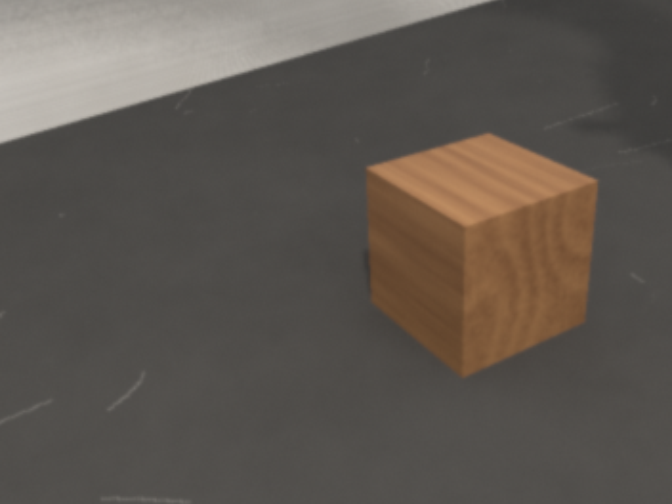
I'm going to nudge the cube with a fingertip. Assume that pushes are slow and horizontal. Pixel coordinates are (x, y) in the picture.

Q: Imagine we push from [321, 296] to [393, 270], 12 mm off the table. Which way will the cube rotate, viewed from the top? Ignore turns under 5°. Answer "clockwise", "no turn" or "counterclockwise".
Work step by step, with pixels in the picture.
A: In the picture, it goes mostly right.
The center of mass is at [476, 245]. Projected to the push's height, it's at [475, 282].
The push's line passes above the center of mass.
Pushing right, above the center of mass, turns it clockwise.
Answer: clockwise
